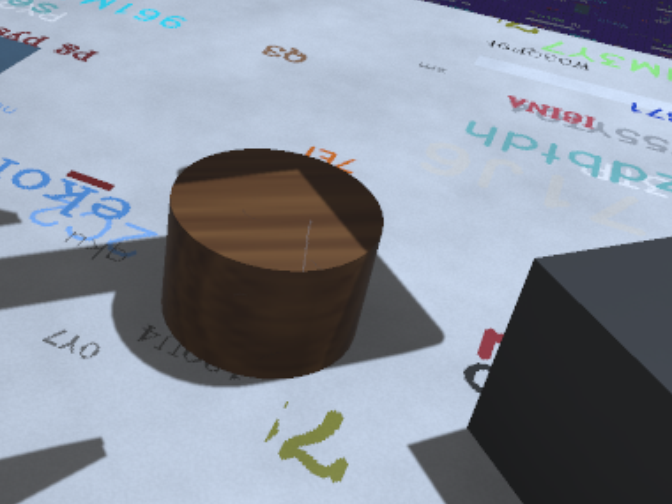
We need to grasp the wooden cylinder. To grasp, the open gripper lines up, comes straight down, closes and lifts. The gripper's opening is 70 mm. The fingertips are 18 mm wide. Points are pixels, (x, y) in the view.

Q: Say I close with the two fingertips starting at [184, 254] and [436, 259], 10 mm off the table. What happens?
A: A finger hits the wooden cylinder on the way in.
